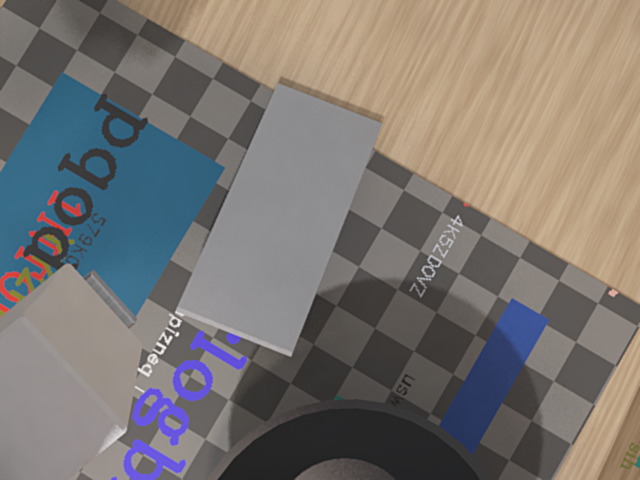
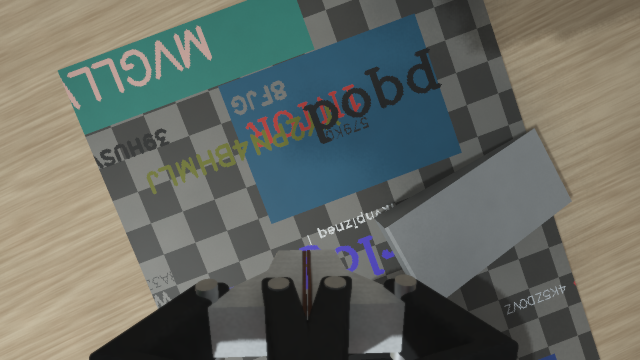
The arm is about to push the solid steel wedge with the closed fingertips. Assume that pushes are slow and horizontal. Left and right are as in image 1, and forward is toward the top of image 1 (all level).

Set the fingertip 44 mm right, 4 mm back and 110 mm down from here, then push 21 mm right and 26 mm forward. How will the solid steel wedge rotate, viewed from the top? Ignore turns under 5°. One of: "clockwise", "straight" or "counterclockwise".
straight
